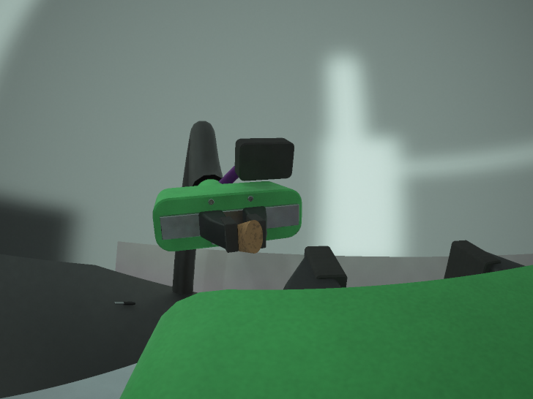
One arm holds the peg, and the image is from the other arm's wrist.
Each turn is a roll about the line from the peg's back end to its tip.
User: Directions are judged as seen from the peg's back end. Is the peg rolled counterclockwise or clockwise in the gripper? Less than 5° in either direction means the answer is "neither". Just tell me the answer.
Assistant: counterclockwise
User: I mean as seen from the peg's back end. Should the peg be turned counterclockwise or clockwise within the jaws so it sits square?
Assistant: clockwise
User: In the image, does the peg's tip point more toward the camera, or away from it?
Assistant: toward
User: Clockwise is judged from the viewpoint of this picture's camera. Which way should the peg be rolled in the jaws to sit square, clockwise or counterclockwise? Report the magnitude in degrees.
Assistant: counterclockwise, 7°
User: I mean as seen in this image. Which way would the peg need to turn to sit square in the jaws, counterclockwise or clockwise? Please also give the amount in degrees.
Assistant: counterclockwise, 7°
